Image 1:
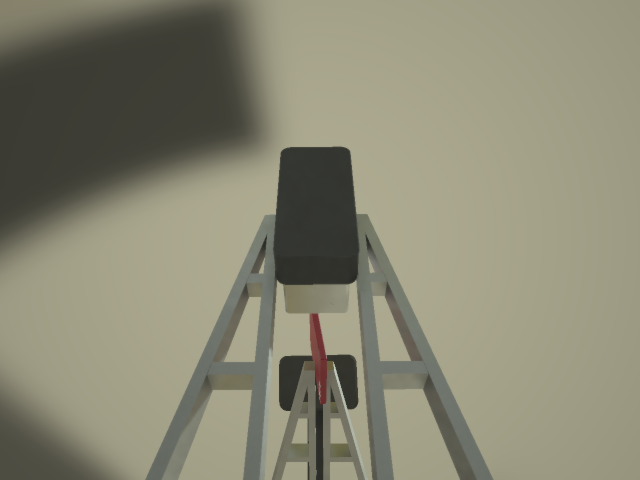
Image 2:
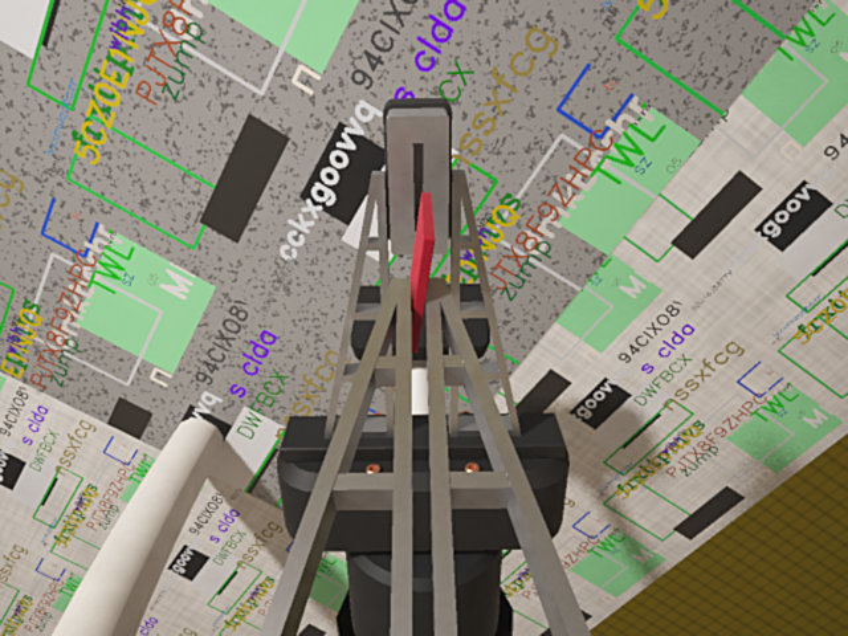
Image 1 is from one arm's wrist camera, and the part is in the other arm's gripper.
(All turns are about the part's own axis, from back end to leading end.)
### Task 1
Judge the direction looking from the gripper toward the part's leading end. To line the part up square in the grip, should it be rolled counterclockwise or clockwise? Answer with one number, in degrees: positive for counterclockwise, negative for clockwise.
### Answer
9
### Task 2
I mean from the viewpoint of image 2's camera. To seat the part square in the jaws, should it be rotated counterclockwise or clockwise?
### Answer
counterclockwise
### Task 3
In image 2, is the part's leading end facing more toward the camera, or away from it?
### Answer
away
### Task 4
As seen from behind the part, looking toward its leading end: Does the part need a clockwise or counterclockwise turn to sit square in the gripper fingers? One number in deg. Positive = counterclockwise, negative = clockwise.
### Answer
9
